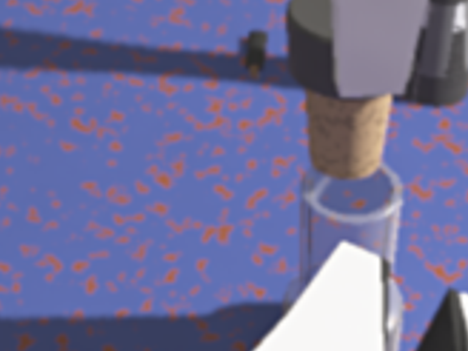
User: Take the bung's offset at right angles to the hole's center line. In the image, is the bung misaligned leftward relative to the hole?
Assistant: Yes
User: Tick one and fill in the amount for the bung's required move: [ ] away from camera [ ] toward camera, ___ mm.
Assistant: Toward camera, 7.2 mm
